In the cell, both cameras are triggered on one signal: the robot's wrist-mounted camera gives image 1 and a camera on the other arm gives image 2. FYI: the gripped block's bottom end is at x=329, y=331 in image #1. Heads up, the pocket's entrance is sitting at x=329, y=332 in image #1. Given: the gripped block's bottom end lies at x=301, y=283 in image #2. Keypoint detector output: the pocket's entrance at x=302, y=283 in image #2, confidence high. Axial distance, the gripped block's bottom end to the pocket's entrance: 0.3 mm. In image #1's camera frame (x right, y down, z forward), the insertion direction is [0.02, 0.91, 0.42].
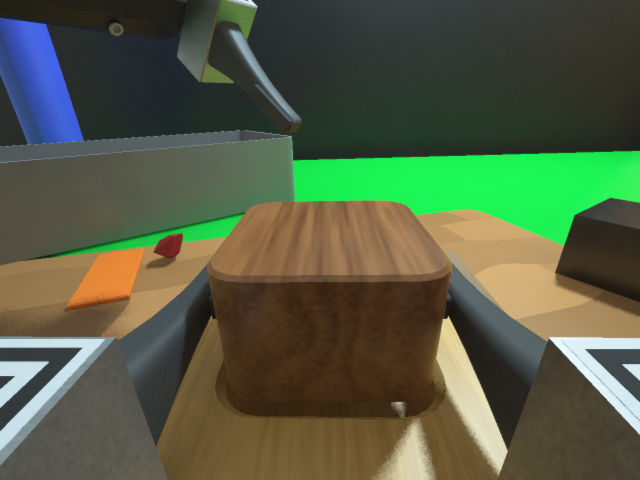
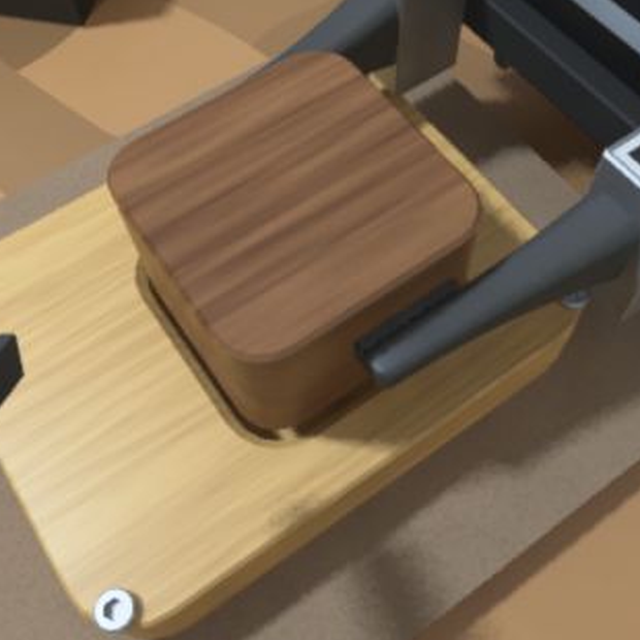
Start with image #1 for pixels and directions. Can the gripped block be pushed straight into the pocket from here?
Yes. It's lined up and straight, so push it straight in.

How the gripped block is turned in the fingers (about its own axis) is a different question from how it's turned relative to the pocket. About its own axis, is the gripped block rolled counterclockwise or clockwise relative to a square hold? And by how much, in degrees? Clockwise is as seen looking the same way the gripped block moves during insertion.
0°

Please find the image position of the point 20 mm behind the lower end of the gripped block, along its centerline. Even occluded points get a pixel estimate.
x=328, y=268

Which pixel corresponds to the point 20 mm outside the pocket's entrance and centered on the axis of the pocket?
x=328, y=269

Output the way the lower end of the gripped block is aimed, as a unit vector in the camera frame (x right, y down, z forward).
[0.02, 0.91, 0.42]

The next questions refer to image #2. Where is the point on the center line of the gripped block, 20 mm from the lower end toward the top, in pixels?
x=295, y=224

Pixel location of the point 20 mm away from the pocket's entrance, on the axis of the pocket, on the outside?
x=295, y=225

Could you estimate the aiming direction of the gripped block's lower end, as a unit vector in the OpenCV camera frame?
[0.02, 0.46, 0.89]

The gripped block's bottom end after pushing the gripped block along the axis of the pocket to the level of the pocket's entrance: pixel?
x=301, y=284

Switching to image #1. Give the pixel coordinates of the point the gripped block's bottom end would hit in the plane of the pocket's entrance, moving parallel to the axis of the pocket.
x=329, y=332

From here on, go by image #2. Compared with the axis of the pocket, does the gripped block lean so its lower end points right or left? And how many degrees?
0°

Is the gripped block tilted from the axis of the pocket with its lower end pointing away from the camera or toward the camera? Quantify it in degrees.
0°
